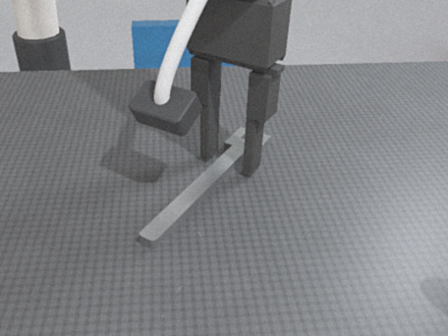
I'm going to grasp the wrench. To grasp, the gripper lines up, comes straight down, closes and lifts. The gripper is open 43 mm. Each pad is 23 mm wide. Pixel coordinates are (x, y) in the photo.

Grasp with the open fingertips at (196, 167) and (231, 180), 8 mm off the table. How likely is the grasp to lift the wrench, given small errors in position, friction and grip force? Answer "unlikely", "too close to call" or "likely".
too close to call
